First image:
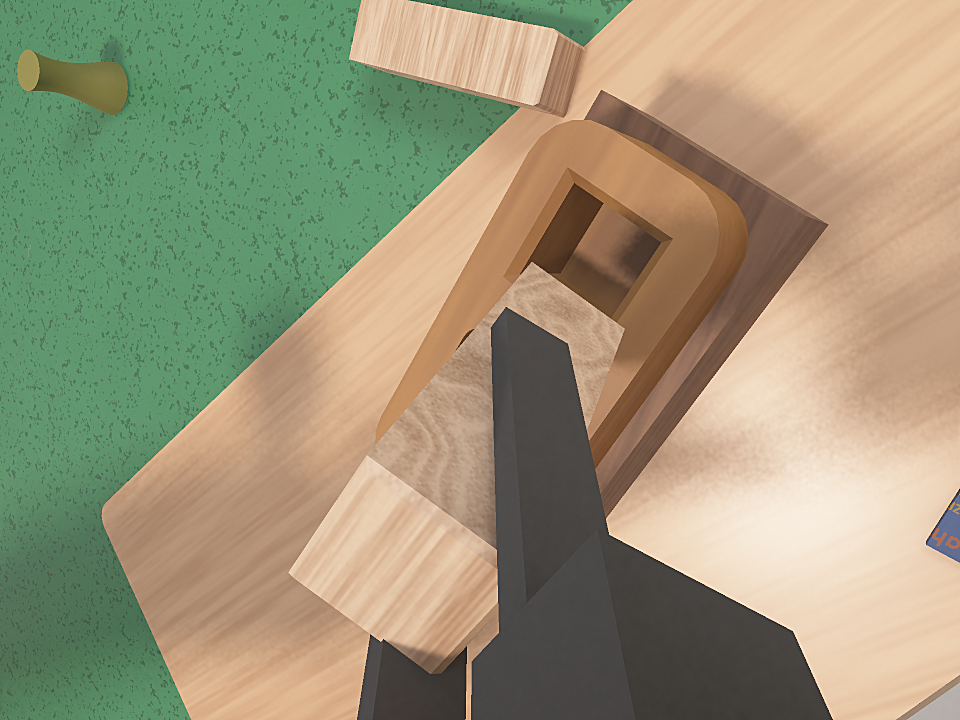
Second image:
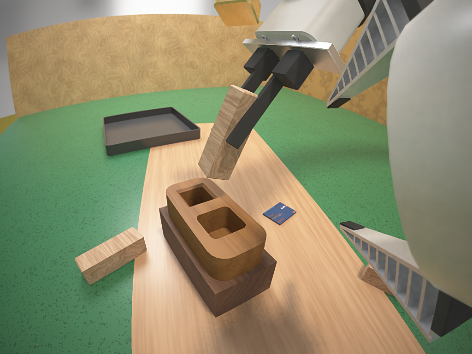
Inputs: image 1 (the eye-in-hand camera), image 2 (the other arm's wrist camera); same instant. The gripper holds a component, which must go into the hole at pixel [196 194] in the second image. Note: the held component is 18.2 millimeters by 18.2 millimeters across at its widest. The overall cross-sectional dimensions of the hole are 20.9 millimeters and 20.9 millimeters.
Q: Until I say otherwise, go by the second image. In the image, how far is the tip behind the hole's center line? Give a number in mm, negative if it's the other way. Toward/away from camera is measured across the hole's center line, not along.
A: -3
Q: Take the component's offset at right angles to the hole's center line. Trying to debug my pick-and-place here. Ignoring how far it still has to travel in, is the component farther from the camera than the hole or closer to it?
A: Closer
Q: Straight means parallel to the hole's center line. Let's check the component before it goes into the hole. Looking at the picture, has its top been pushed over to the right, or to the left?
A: Right
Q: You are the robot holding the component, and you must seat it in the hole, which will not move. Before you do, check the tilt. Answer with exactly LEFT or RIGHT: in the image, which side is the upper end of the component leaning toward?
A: RIGHT
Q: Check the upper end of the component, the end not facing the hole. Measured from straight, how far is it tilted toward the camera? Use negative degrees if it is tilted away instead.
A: -3.1°
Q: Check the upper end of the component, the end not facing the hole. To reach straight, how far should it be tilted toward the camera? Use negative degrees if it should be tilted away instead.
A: 3.1°
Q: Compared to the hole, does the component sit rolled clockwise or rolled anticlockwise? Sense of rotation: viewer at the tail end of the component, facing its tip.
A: clockwise
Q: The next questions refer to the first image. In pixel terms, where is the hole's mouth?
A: [582, 259]
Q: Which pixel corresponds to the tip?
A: [548, 334]
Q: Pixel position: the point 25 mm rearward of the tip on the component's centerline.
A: [508, 400]
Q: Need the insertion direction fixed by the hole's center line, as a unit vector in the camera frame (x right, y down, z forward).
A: [0.51, -0.10, 0.85]
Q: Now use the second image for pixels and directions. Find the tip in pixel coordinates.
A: [212, 172]
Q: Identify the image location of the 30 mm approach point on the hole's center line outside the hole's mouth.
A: [195, 160]
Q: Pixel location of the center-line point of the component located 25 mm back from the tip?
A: [225, 142]
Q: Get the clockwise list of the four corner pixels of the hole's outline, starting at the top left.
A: [179, 191], [202, 184], [214, 197], [190, 205]
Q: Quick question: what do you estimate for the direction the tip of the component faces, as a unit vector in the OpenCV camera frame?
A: [-0.40, 0.84, 0.38]
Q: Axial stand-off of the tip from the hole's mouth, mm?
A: 21 mm
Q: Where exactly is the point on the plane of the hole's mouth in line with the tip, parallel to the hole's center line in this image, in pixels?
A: [212, 196]
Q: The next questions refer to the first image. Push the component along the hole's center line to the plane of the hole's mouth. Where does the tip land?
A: [596, 326]
